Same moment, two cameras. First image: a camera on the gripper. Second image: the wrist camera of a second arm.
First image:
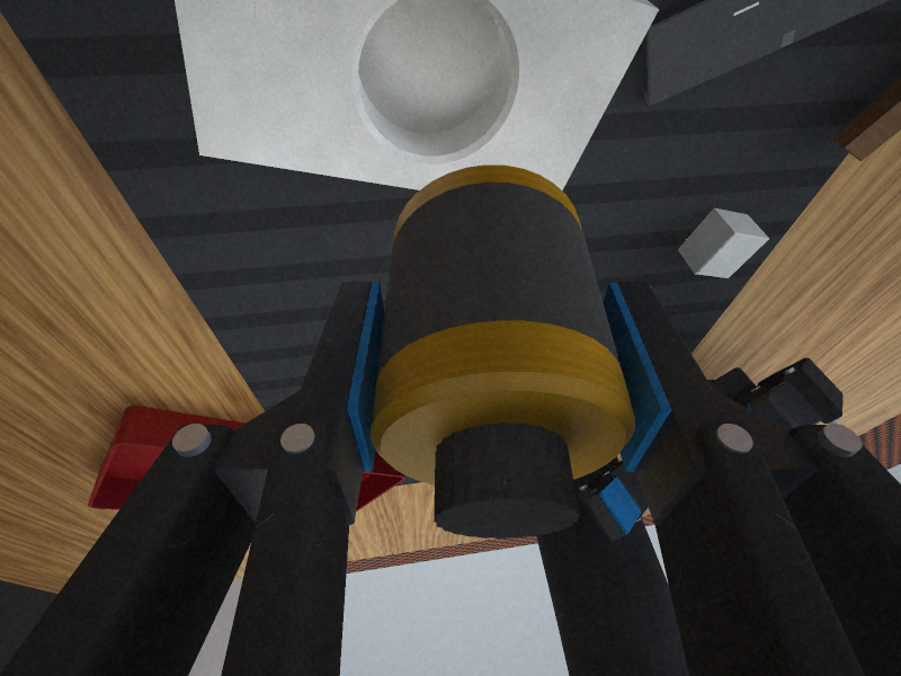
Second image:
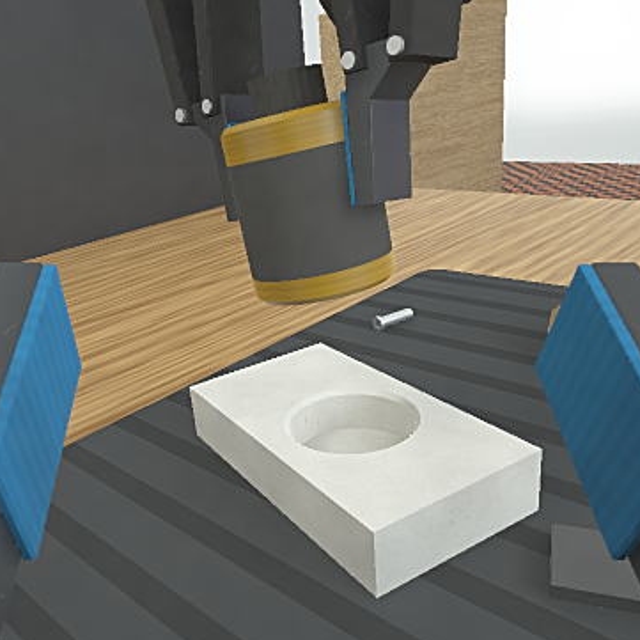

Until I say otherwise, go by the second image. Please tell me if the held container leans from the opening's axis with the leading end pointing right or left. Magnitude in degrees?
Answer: right, 6.8 degrees
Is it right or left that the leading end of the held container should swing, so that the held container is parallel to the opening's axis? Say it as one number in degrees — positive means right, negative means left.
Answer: -6.8
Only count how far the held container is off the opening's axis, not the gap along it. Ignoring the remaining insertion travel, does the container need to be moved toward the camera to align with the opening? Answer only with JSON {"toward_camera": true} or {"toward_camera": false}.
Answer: {"toward_camera": false}
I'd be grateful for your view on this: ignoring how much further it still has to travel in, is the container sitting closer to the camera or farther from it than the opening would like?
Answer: closer
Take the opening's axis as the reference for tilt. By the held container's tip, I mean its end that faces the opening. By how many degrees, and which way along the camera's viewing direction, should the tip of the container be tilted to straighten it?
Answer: 5.7° away from the camera
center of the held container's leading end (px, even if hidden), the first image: [485, 244]
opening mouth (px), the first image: [437, 86]
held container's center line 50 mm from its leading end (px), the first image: [498, 417]
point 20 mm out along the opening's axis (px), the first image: [446, 117]
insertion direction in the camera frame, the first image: [-0.15, -0.79, 0.60]
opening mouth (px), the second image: [351, 418]
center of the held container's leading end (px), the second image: [325, 286]
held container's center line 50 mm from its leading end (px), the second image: [296, 135]
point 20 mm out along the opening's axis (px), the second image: [348, 371]
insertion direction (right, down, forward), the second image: [0.11, 0.92, 0.38]
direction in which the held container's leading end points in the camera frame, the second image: [0.22, 0.94, 0.27]
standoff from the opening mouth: 59.2 mm
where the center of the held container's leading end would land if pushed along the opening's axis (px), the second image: [336, 437]
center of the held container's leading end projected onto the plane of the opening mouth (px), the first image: [450, 130]
